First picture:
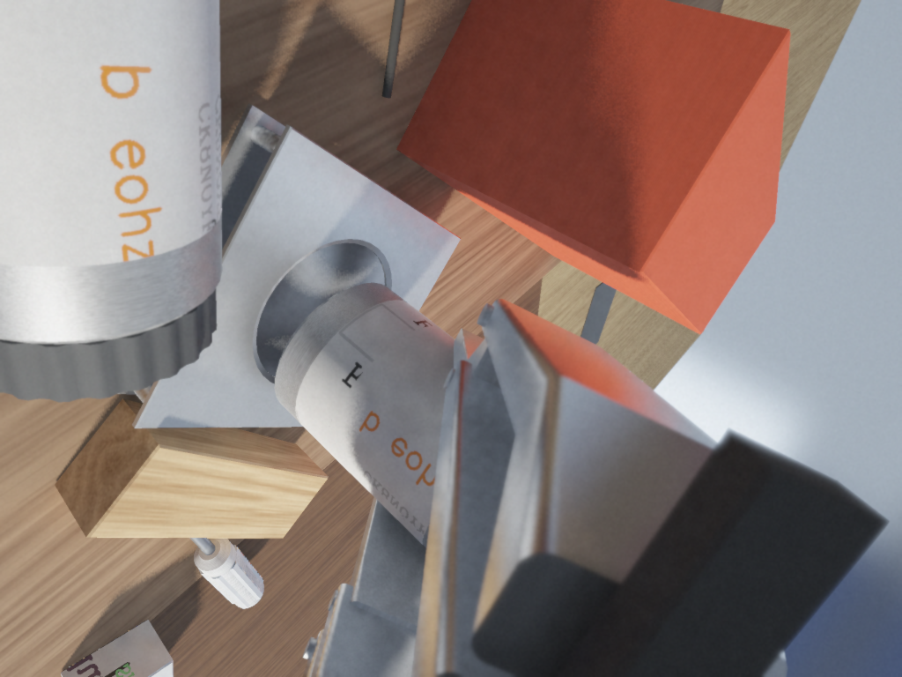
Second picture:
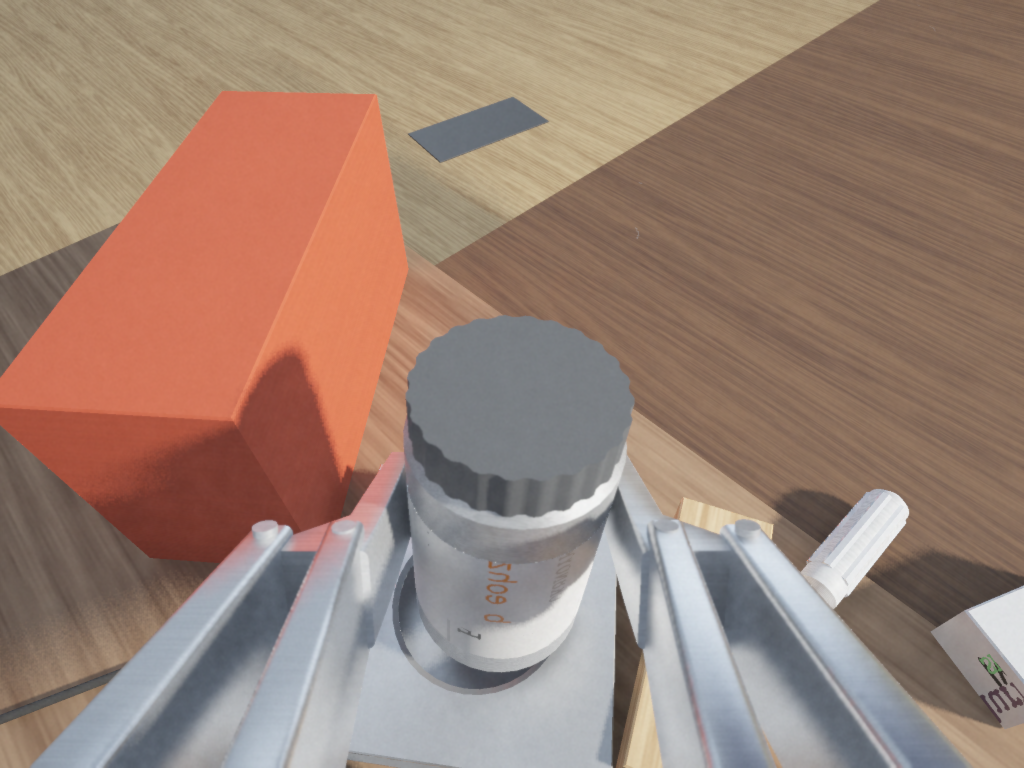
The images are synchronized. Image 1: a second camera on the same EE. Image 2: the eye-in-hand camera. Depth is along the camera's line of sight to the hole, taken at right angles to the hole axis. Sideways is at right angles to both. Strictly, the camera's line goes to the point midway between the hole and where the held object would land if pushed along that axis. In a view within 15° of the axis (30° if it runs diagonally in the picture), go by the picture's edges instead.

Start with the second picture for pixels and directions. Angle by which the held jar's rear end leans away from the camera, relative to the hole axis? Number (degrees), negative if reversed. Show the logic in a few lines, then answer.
Leading end at (497, 591)
50 mm back along its center line: (508, 498)
If it were straight, that would be at (491, 515)
The difference has a component of 16.3 px farther from the camera
At about 3.65 px/mm, that's 16.3 / 3.65 = 4.5 mm
Its rear end leans asin(4.5 / 50) = 5° that way, so its leading end points closer to the camera
Answer: 5

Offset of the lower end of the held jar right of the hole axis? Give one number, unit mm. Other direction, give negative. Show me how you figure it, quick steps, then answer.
Leading end at (497, 591), hole at (478, 600)
Gap along the axis ≈ 6.9 mm
Pushed straight in, it lands at (498, 599)
Its miss has a component of 19.7 px right
Scale that way ≈ 3.18 px/mm
Offset = 19.7 / 3.18 = 6.2 mm
Answer: 6.2

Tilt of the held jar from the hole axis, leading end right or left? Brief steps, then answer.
Leading end at (497, 591)
50 mm back along its center line: (508, 498)
If it were straight, that would be at (491, 515)
The difference has a component of 18.6 px right
At about 4.04 px/mm, that's 18.6 / 4.04 = 4.6 mm
Its rear end leans asin(4.6 / 50) = 5° that way, so its leading end points left
Answer: left
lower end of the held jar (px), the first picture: (335, 344)
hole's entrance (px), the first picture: (329, 317)
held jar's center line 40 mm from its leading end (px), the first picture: (426, 424)
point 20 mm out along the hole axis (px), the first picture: (369, 349)
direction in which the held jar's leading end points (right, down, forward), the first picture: [-0.73, -0.57, 0.37]
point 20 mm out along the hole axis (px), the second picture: (475, 575)
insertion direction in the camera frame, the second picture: [0.02, 0.63, 0.77]
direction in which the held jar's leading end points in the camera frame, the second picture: [-0.06, 0.71, 0.70]
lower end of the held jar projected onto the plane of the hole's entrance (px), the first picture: (322, 333)
